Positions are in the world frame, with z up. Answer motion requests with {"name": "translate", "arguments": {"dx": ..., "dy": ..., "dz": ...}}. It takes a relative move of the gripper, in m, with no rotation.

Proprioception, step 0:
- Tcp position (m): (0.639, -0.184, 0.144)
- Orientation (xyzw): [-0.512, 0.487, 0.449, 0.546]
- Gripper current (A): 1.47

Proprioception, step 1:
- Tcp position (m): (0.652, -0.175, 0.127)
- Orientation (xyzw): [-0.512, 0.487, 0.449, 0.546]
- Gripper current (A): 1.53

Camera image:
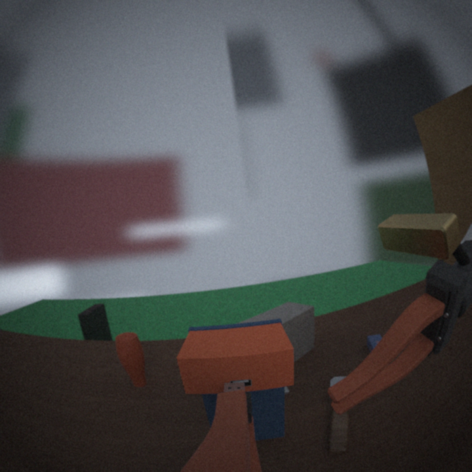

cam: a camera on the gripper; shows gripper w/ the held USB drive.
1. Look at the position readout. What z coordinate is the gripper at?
0.127
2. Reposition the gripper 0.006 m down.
{"name": "translate", "arguments": {"dx": 0.000, "dy": 0.000, "dz": -0.006}}
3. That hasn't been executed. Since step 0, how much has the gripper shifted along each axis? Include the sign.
(0.013, 0.009, -0.017)
